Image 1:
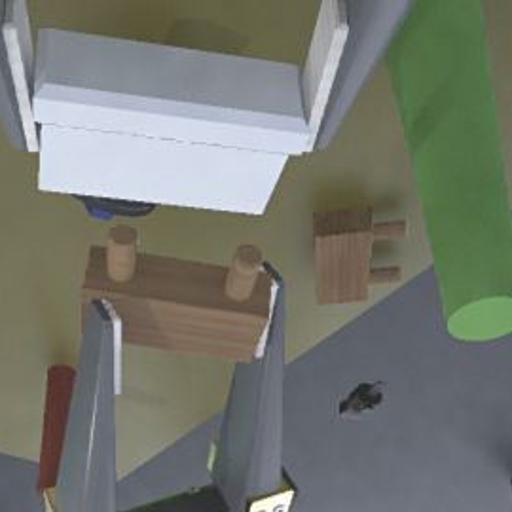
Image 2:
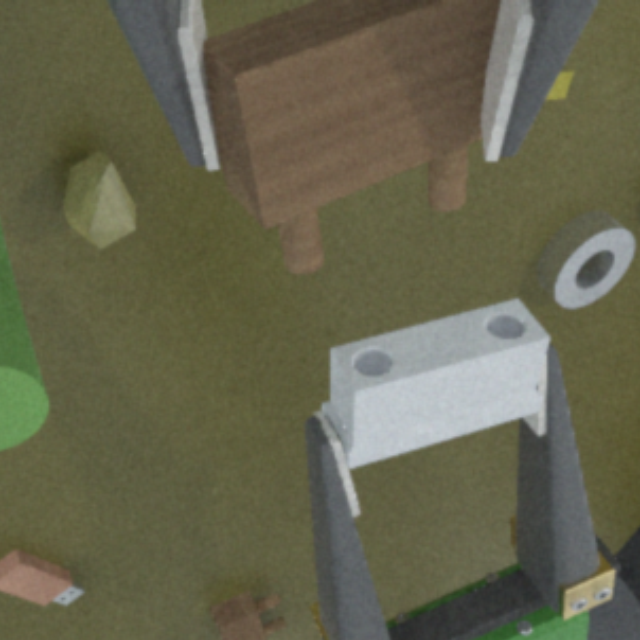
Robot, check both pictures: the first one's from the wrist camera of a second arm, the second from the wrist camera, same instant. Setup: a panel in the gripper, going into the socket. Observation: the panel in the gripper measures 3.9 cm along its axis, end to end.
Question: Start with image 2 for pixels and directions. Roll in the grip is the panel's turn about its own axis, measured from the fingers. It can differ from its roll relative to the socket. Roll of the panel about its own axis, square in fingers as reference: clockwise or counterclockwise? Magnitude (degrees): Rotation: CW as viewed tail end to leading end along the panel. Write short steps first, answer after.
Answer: Across its leading end, its midline runs from [288, 271] to [461, 196]
Square in the fingers, that would run from [276, 243] to [479, 222]
So it's rolled about 28° counterclockwise
Answer: 28° counterclockwise

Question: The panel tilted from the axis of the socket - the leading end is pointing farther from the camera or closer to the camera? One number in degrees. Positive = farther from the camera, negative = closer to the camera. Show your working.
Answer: If it were straight, the panel would be seen about 56° from end-on
It's seen about 56° from end-on
Its tail end leans 56 - 56 = 0°
Answer: 0

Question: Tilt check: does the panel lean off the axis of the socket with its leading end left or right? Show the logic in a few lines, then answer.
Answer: Leading end at [377, 232]
30 mm back along its center line: [366, 69]
If it were straight, that would be at [385, 68]
The difference has a component of 18.3 px left
At about 6.28 px/mm, that's 18.3 / 6.28 = 2.9 mm
Its tail end leans asin(2.9 / 30) = 6° that way, so its leading end points right
Answer: Right

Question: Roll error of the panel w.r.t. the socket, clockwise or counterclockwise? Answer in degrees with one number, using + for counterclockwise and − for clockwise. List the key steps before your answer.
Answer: Across its leading end, its midline runs from [288, 271] to [461, 196]
Matched to the socket, that would run from [282, 263] to [469, 202]
So it's rolled about 8° counterclockwise
Answer: 8

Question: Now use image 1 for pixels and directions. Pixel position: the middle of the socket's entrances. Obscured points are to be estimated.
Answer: [152, 175]

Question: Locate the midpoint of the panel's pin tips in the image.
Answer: [186, 244]

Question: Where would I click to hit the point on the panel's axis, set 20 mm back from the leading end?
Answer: [176, 291]

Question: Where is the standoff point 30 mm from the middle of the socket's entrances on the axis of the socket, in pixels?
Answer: [130, 267]

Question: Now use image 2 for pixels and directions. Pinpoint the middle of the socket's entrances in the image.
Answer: [440, 342]

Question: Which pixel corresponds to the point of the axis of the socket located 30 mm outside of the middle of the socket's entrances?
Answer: [457, 219]

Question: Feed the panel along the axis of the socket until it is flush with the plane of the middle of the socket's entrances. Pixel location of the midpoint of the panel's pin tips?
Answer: [372, 340]

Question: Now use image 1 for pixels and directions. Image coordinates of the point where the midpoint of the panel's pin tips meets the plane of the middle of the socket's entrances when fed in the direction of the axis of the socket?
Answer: [214, 161]
